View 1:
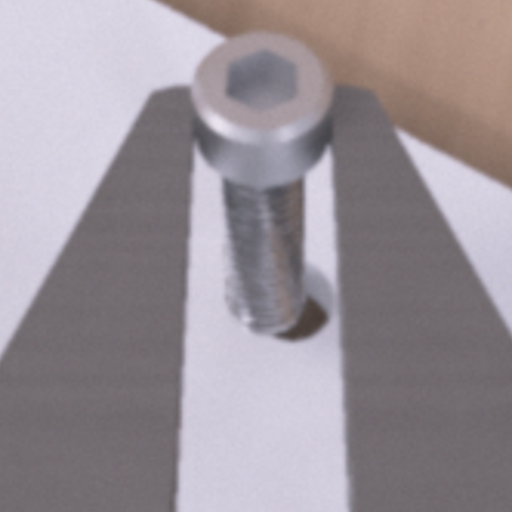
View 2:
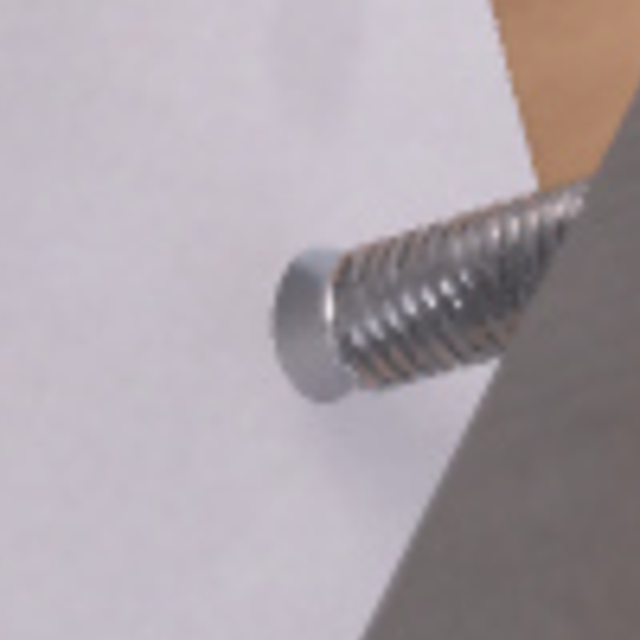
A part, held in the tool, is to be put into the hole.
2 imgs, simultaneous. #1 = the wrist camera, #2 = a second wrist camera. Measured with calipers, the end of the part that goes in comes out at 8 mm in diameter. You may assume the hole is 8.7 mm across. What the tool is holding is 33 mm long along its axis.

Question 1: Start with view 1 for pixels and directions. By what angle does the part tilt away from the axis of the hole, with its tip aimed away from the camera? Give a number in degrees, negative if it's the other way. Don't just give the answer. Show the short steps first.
If it were straight, the part would be seen about 24° from end-on
It's seen about 33° from end-on
Its rear end leans 33 - 24 = 9° away from the camera, so its tip points towards the camera
Answer: -9

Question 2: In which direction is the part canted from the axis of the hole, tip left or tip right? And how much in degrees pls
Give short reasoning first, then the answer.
Tip at (265, 300)
30 mm back along its center line: (262, 100)
If it were straight, that would be at (264, 150)
The difference has a component of 3.7 px left
At about 11.45 px/mm, that's 3.7 / 11.45 = 0.3 mm
Its rear end leans asin(0.3 / 30) = 1° that way, so its tip points right
Answer: 1° right

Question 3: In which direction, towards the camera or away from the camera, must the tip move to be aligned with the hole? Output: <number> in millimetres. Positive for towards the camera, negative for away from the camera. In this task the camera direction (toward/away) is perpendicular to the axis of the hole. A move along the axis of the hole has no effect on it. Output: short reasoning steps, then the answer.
View 1: tip at (265, 300), hole at (292, 299)
View 2: tip at (362, 320), hole at (324, 323)
Let g be the gap along the axis, d the offset away from view 1's camera, and s the offset to the right in view 1
s ≈ -2.7 mm
In view 1 it looks -0.2 mm out along the axis: 0.4 g + 0.92 d + 0.02 s = -0.2
In view 2 it looks 2.1 mm out along the axis: 0.75 g + 0.46 d + 0.47 s = 2.1
Solving: g = 6.3 mm, d = -2.9 mm
Answer: -2.9

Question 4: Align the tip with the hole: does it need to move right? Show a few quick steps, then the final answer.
Tip at (265, 300), hole at (292, 299)
Gap along the axis ≈ 6.2 mm
Pushed straight in, it lands at (265, 327)
Its miss has a component of 26.8 px left
Scale that way ≈ 9.77 px/mm
Offset = 26.8 / 9.77 = 2.7 mm
Answer: Yes

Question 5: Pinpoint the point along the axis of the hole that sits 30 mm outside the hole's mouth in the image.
(296, 155)

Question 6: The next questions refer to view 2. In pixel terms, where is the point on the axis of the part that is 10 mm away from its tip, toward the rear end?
(513, 275)

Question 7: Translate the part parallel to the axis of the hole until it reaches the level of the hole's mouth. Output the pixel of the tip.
(277, 332)
